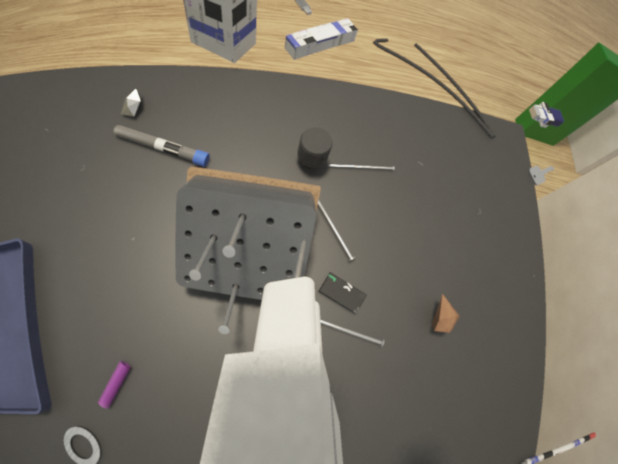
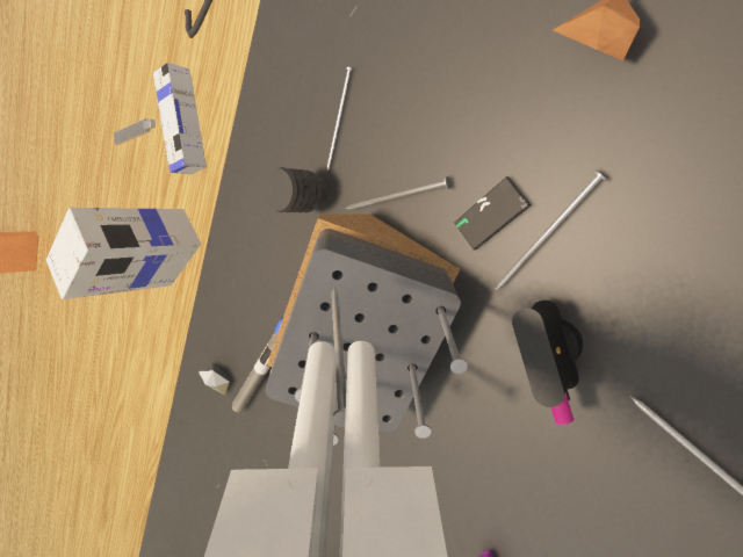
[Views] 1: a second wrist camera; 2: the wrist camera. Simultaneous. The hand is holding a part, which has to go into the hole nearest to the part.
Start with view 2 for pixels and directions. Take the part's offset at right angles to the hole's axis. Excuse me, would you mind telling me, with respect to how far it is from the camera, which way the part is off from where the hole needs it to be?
Too near the camera
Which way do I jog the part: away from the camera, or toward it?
away
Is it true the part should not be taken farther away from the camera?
No
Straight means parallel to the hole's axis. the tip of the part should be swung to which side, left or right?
right
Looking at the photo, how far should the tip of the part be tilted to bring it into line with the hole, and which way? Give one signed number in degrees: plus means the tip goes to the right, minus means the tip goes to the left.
6°
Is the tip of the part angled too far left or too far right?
Too far left
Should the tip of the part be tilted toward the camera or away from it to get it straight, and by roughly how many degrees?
Away from the camera, 7°
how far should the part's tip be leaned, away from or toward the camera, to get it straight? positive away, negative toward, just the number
+7°
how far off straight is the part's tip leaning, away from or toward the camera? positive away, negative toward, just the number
-7°
